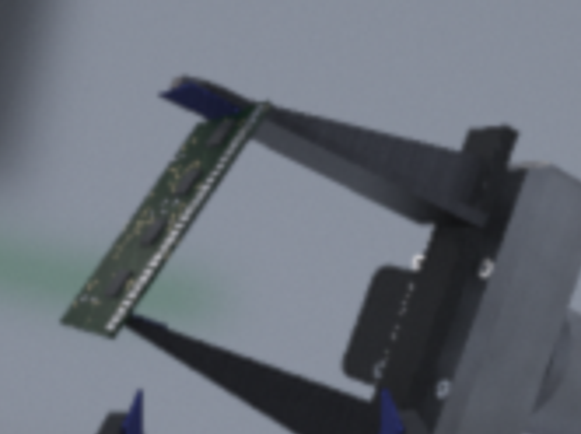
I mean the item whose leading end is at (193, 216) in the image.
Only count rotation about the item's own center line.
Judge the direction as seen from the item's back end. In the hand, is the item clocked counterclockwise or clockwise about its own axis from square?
Counterclockwise
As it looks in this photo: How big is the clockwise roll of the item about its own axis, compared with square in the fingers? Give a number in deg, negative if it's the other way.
15.8
